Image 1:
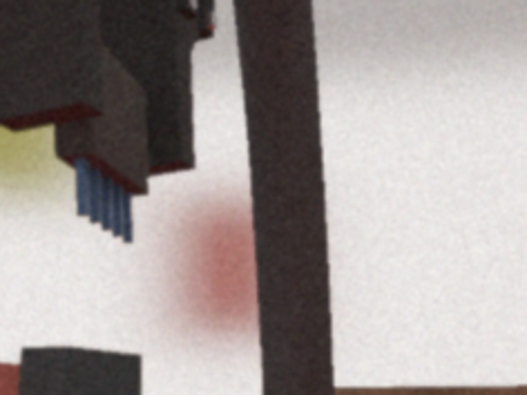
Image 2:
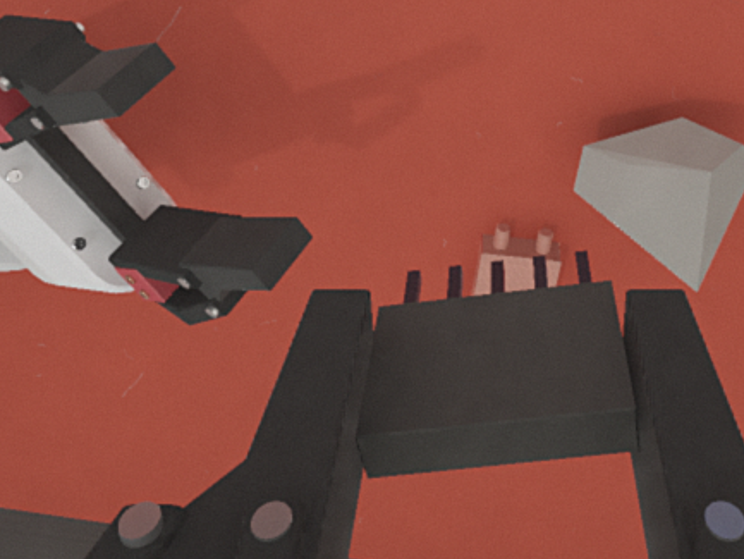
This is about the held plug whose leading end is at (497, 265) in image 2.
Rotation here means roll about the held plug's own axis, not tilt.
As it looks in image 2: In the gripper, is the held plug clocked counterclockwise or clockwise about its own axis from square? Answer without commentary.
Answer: counterclockwise
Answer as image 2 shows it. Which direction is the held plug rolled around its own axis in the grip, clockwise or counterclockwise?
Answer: counterclockwise
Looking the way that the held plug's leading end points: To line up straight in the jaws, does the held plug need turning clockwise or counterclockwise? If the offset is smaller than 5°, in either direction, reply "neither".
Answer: clockwise
